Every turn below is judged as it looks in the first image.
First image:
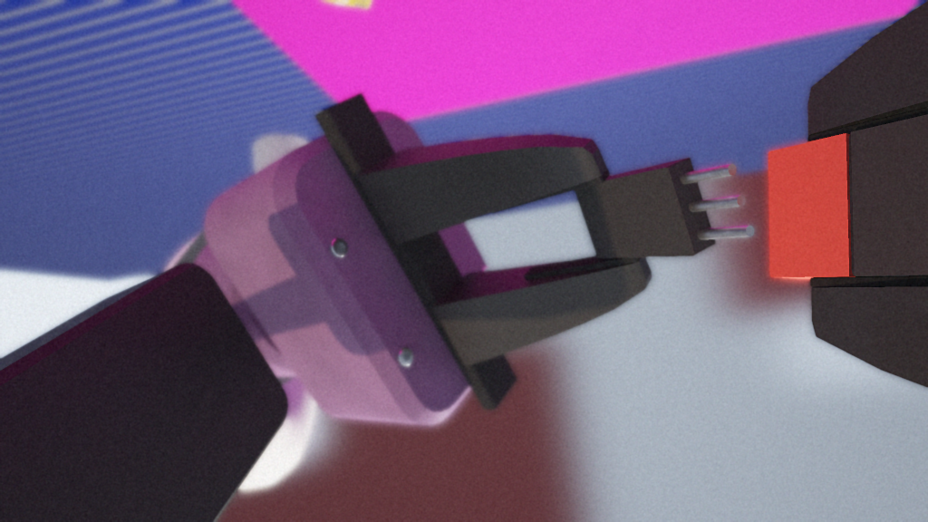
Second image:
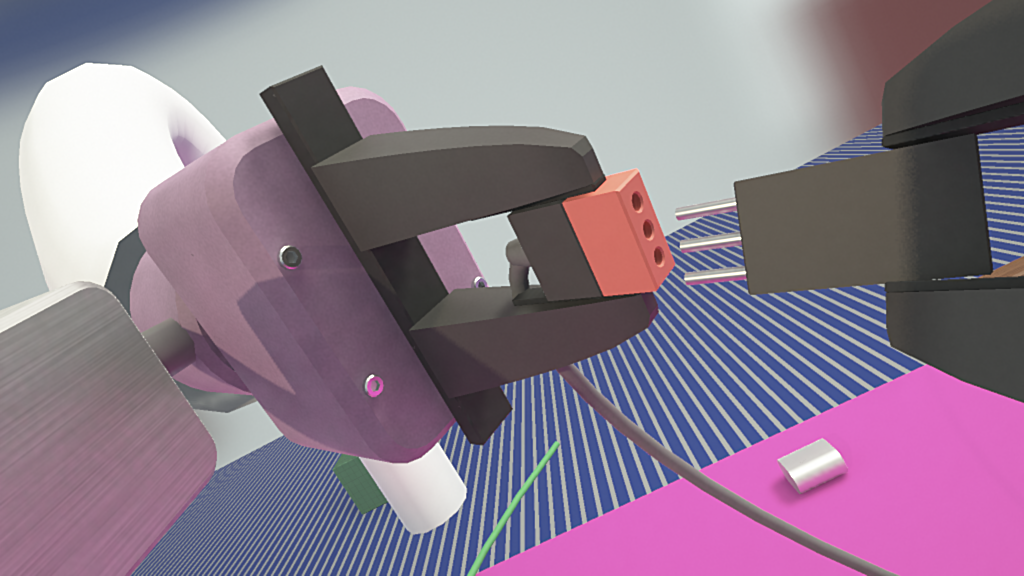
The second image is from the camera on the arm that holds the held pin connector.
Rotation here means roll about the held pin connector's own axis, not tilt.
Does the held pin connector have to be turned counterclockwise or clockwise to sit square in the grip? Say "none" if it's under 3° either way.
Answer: counterclockwise
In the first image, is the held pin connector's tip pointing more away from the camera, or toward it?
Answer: toward
